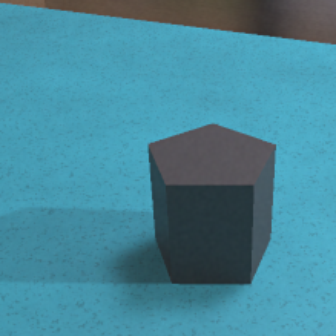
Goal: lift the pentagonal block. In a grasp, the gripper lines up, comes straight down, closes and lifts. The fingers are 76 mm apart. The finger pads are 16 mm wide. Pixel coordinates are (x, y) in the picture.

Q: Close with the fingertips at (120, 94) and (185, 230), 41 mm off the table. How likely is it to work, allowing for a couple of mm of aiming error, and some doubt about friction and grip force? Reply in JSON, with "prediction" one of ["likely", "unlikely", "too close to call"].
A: {"prediction": "unlikely"}
